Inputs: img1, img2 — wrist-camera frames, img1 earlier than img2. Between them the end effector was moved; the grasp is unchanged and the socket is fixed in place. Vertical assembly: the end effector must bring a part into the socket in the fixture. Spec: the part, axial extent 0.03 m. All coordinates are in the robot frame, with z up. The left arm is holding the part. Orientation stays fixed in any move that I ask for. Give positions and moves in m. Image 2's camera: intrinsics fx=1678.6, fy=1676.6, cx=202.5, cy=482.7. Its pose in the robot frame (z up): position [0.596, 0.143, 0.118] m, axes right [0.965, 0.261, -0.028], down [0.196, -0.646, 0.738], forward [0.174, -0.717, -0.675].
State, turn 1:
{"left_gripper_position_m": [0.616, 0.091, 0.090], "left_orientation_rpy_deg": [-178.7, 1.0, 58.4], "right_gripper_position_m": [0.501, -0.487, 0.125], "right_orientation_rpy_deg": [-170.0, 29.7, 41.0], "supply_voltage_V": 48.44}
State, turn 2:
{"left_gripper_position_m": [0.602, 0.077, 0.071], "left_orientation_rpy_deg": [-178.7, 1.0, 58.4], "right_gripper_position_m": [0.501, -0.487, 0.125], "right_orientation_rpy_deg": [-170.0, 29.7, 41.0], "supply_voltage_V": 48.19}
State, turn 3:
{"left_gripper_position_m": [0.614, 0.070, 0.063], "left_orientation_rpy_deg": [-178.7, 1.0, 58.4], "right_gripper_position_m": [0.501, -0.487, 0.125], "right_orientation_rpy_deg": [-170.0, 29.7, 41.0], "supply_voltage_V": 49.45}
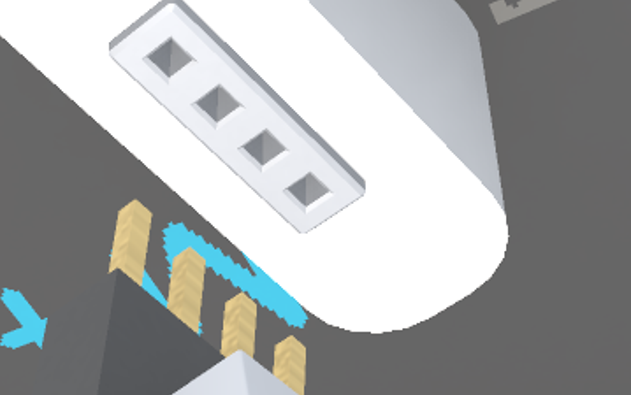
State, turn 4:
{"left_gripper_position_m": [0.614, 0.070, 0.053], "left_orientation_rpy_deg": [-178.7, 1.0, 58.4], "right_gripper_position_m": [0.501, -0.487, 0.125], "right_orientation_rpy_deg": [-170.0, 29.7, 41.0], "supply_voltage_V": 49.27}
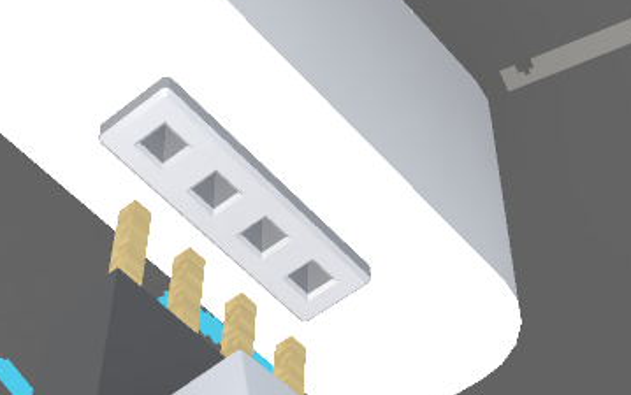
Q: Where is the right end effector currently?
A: [0.501, -0.487, 0.125]

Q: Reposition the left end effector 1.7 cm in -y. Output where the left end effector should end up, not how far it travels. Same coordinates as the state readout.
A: [0.614, 0.053, 0.053]
